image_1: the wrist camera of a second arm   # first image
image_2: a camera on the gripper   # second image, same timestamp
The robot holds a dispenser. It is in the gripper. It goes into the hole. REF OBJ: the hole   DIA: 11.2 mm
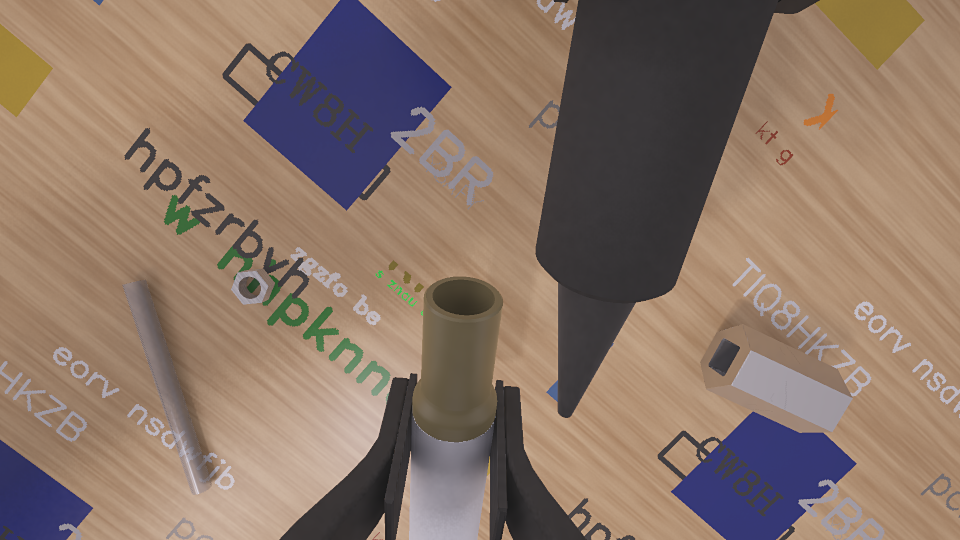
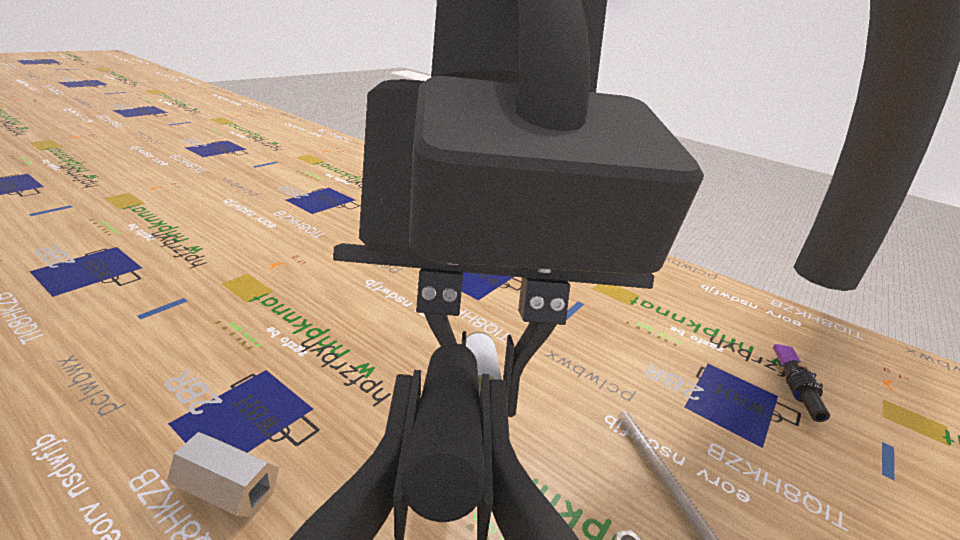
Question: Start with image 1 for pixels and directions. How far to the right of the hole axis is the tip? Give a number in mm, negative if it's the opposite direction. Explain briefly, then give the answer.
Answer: Tip at (564, 412), hole at (463, 296)
Gap along the axis ≈ 5.1 mm
Pushed straight in, it lands at (557, 440)
Its miss has a component of 110.5 px right
Scale that way ≈ 6.55 px/mm
Offset = 110.5 / 6.55 = 16.9 mm
Answer: 16.9
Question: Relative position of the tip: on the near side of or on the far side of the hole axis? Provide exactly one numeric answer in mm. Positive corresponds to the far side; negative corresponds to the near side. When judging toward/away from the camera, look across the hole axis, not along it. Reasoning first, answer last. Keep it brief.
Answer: Image 1: tip at (564, 412), hole at (463, 296)
Image 2: tip at (455, 344), hole at (486, 428)
Let g be the gap along the axis, d the offset away from image 1's camera, and s the offset to the right in image 1
s ≈ 16.9 mm
In image 1 it looks -12.9 mm out along the axis: 0.83 g + 0.56 d - 0.07 s = -12.9
In image 2 it looks -26.8 mm out along the axis: 0.44 g + 0.86 d - 0.27 s = -26.8
Solving: g = 5.1 mm, d = -28.5 mm
Answer: -28.5
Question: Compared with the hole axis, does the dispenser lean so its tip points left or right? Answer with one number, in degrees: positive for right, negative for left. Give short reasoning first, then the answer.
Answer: Tip at (564, 412)
30 mm back along its center line: (626, 177)
If it were straight, that would be at (624, 176)
The difference has a component of 1.7 px right
At about 11.41 px/mm, that's 1.7 / 11.41 = 0.1 mm
Its tail end leans asin(0.1 / 30) = 0° that way
Answer: 0
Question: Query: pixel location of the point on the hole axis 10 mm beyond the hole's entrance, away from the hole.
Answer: (467, 247)
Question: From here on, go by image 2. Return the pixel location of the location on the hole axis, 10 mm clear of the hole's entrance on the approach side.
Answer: (487, 442)
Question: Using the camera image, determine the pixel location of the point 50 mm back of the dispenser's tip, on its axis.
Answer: (449, 408)
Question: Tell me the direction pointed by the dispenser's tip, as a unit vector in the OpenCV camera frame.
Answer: [-0.03, -0.13, 0.99]
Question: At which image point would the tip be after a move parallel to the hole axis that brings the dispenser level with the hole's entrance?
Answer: (455, 340)
